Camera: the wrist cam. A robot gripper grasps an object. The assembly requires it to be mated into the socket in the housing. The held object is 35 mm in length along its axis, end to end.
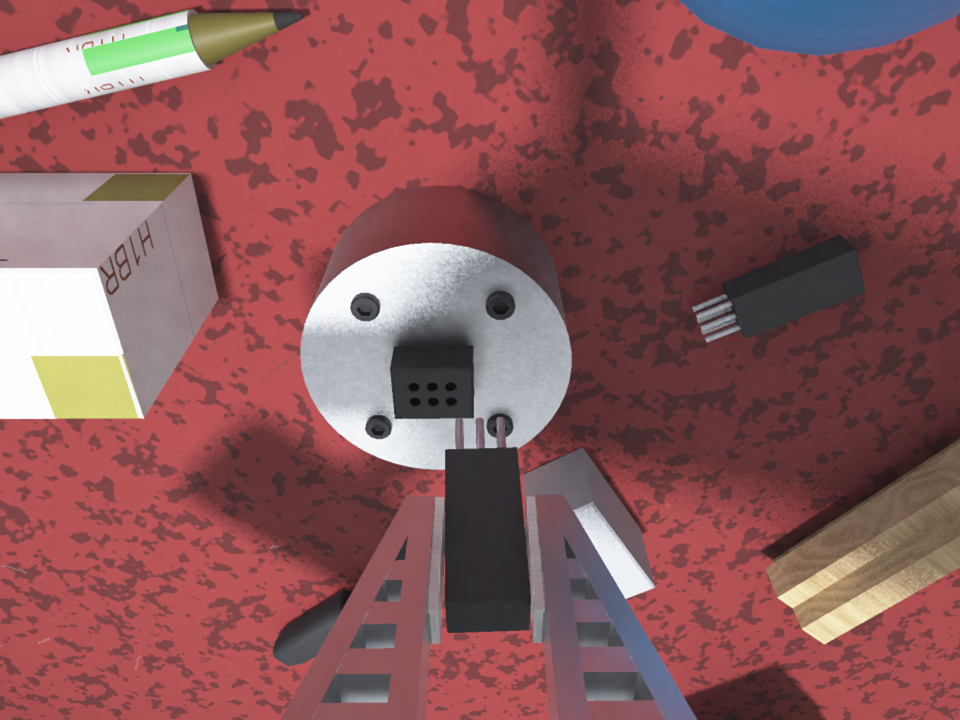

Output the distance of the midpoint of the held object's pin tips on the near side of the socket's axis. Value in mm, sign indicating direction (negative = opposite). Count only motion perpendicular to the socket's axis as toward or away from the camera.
+4.4
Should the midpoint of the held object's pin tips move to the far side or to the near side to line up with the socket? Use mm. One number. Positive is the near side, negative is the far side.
-4.4
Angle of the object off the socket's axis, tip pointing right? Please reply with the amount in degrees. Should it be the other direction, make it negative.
-2
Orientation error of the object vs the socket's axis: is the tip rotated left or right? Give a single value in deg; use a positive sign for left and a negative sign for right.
+2
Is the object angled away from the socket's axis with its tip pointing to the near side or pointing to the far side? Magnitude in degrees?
near side, 8 deg
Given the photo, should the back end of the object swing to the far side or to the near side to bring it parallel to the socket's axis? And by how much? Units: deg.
near side, 8 deg
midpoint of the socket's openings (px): (432, 395)
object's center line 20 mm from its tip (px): (484, 523)
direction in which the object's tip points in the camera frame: [-0.03, -0.66, 0.75]
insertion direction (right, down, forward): [0.00, -0.55, 0.84]
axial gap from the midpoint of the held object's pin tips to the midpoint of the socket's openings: 14.9 mm
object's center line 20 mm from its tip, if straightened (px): (479, 511)
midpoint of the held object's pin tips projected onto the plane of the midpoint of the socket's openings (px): (479, 378)
